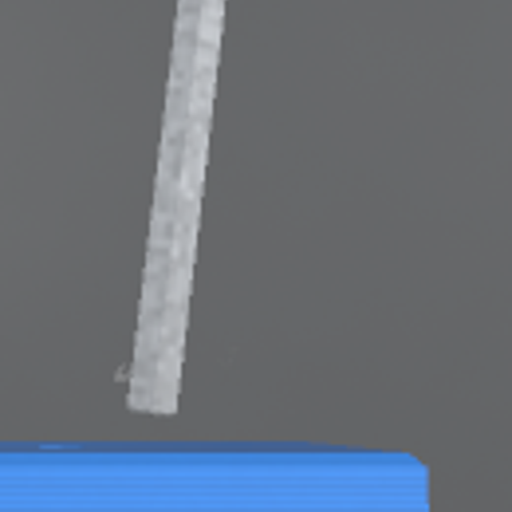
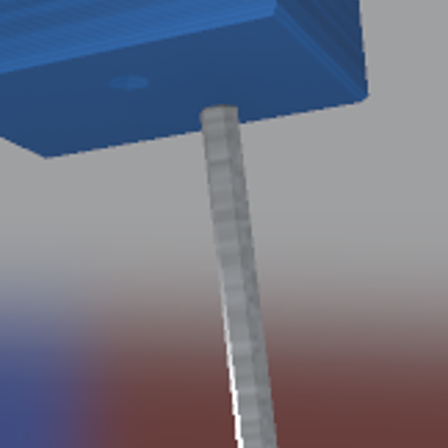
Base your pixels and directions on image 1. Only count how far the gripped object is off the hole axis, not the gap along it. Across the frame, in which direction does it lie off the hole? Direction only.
right

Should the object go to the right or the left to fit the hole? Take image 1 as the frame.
It should go to the left.

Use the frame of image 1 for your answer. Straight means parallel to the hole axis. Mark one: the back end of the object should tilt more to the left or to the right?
left

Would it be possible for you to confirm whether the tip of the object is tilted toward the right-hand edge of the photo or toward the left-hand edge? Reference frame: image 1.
It is tilted toward the left-hand edge.

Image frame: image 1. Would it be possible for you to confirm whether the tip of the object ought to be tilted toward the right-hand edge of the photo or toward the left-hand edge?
It ought to be tilted toward the right-hand edge.

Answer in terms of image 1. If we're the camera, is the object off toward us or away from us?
away from us
